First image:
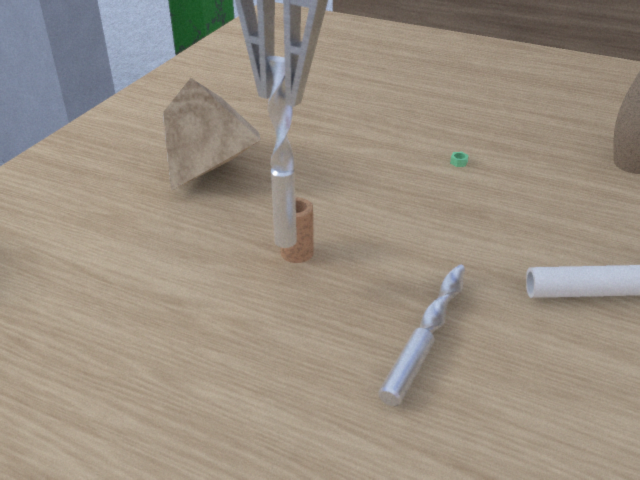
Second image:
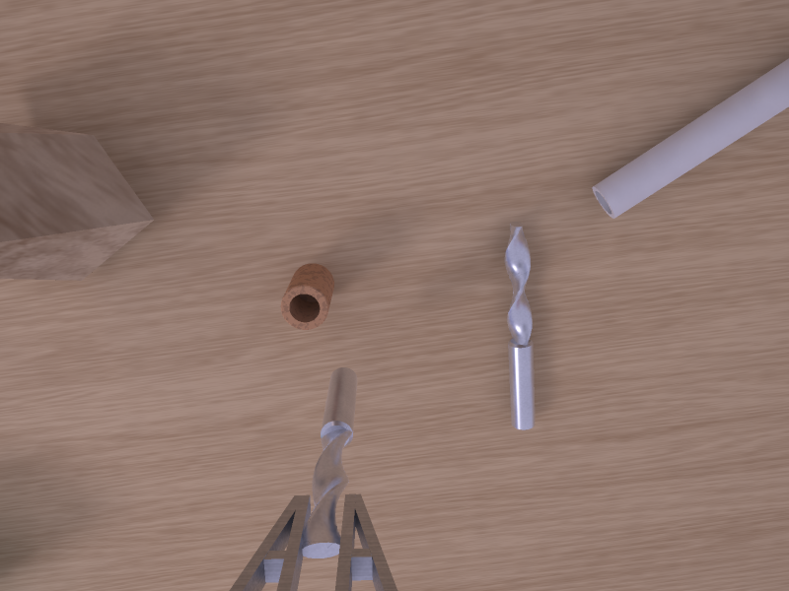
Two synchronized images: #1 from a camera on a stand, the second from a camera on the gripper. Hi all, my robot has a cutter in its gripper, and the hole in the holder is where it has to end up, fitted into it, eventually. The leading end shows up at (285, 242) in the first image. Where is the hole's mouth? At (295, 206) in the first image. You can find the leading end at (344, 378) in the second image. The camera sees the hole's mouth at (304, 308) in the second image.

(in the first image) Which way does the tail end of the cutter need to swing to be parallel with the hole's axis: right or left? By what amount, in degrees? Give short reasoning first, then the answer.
Leading end at (285, 242)
50 mm back along its center line: (281, 146)
If it were straight, that would be at (281, 146)
The difference has a component of 0.0 px right
At about 2.43 px/mm, that's 0.0 / 2.43 = 0.0 mm
Its tail end leans asin(0.0 / 50) = 0° that way
Answer: 0°
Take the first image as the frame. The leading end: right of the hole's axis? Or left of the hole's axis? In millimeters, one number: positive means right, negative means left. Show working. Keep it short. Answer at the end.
Leading end at (285, 242), hole at (295, 206)
Gap along the axis ≈ 0.8 mm
Pushed straight in, it lands at (285, 244)
Its miss has a component of 11.4 px left
Scale that way ≈ 2.12 px/mm
Offset = 11.4 / 2.12 = 5.4 mm
Answer: -5.4
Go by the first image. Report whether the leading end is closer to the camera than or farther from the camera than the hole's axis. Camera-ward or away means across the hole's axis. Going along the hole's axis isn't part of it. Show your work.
The first image: leading end at (285, 242), hole at (295, 206)
The second image: leading end at (344, 378), hole at (304, 308)
Let g be the gap along the axis, d the offset away from the first image's camera, and s the offset to the right in the first image
s ≈ -5.4 mm
In the first image it looks -16.3 mm out along the axis: 0.82 g + 0.57 d + 0.01 s = -16.3
In the second image it looks 22.1 mm across the axis (right is positive): -0.84 d + 0.55 s = 22.1
Solving: g = 0.9 mm, d = -29.8 mm
Answer: Closer
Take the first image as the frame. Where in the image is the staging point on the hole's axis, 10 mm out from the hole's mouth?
(295, 189)
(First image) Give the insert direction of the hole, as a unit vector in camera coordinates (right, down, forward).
[0.00, 0.80, 0.60]
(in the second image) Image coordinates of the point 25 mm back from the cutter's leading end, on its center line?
(339, 412)
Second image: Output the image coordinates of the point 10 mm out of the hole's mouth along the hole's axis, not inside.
(301, 318)
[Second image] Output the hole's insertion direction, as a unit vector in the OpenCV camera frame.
[-0.02, -0.32, 0.95]
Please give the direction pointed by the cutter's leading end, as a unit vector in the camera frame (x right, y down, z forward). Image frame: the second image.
[-0.02, -0.32, 0.95]
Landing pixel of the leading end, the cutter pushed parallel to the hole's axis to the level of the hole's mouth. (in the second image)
(344, 377)
